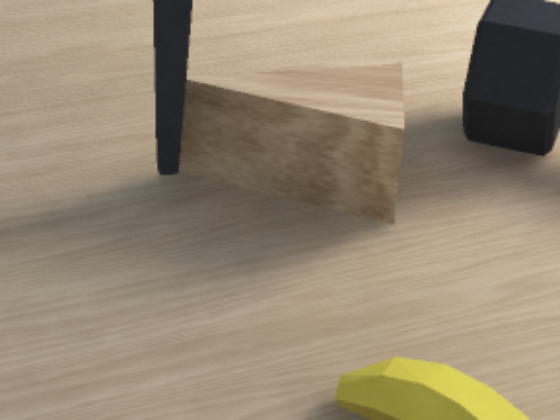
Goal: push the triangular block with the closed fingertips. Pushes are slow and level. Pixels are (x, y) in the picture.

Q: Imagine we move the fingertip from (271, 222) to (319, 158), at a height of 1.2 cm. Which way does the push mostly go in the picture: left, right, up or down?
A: up

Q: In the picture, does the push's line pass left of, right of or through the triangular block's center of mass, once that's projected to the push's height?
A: Through it

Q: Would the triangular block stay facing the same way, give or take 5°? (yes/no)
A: yes
